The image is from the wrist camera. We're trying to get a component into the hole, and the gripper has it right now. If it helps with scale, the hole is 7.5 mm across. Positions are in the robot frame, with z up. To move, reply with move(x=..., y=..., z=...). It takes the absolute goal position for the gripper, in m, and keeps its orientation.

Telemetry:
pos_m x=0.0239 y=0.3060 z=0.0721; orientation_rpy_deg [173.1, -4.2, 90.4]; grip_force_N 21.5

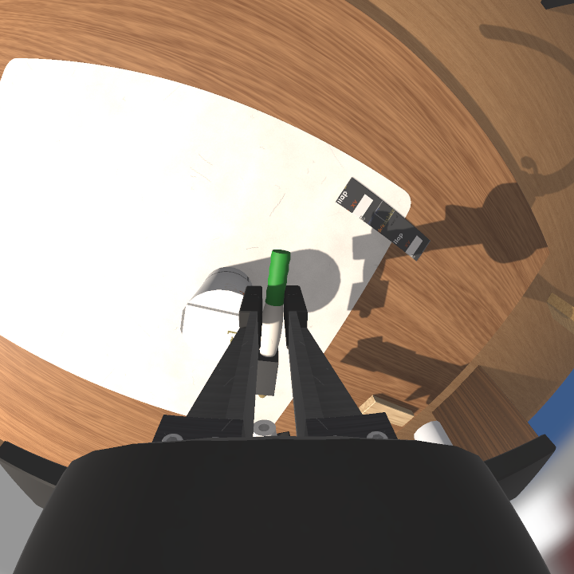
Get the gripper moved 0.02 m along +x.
move(x=0.0439, y=0.3060, z=0.0721)

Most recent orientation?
[173.1, -4.2, 90.4]
